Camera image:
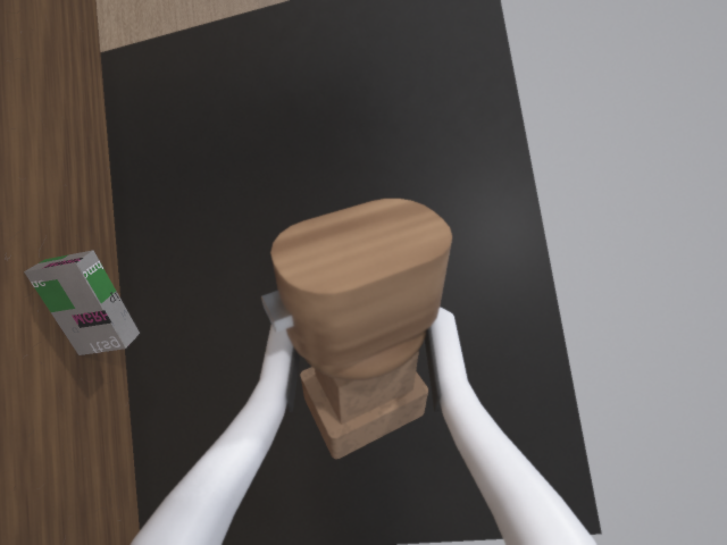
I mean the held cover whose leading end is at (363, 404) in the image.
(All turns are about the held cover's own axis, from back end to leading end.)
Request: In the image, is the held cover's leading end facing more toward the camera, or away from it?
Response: away

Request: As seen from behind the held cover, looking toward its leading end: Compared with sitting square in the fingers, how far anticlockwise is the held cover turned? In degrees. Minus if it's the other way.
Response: +27.8

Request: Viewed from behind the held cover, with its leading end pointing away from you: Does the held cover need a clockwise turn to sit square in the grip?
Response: yes
